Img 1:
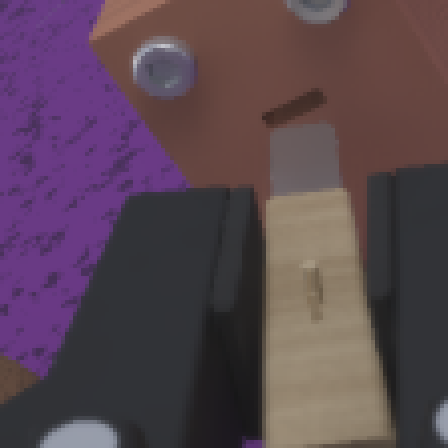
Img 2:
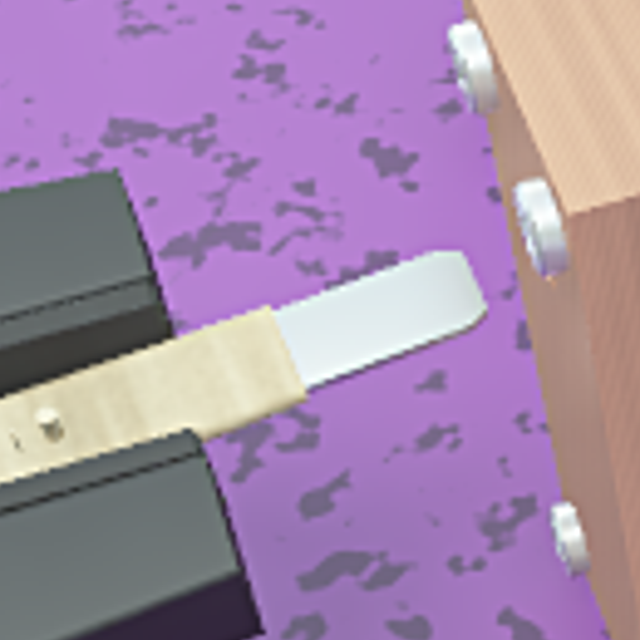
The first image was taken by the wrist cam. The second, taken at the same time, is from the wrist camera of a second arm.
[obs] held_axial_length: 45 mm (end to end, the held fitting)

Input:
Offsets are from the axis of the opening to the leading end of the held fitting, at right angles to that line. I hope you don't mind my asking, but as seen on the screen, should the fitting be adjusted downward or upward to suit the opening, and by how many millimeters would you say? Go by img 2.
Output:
Upward, 0.8 mm
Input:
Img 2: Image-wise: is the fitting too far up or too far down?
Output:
Too far down
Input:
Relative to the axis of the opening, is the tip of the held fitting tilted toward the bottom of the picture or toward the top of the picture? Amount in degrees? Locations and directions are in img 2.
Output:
4.2 degrees up
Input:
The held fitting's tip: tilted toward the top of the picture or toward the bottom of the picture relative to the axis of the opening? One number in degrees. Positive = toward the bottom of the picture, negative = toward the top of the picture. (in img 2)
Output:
-4.2
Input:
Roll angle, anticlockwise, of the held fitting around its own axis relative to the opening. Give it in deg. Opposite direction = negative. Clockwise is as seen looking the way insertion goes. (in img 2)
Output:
-23.3
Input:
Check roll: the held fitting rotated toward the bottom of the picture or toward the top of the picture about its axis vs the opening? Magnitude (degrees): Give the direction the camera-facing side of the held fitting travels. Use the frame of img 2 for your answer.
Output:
23.3 degrees down
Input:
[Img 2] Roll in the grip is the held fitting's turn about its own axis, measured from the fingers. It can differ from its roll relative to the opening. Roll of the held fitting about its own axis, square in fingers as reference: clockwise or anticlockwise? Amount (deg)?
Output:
1.5 degrees clockwise
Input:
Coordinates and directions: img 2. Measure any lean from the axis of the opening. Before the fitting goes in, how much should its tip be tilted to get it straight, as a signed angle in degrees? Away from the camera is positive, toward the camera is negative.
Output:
-4.2°
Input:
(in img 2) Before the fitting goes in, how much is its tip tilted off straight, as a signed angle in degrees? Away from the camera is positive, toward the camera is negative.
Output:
+4.2°
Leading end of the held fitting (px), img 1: [302, 129]
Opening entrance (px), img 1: [294, 108]
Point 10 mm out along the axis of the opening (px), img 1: [287, 164]
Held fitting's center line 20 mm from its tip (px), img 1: [312, 246]
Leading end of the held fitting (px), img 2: [475, 283]
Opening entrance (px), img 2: [539, 251]
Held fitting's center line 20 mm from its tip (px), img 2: [192, 389]
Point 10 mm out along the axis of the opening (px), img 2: [397, 293]
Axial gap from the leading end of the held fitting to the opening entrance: 4.9 mm
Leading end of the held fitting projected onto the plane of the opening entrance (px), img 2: [544, 263]
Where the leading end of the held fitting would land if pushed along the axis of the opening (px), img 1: [305, 103]
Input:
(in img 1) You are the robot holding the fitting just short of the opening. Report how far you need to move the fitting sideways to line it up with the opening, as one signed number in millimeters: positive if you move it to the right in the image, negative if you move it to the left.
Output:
-1.0 mm
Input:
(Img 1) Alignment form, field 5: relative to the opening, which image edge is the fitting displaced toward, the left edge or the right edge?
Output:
Right edge
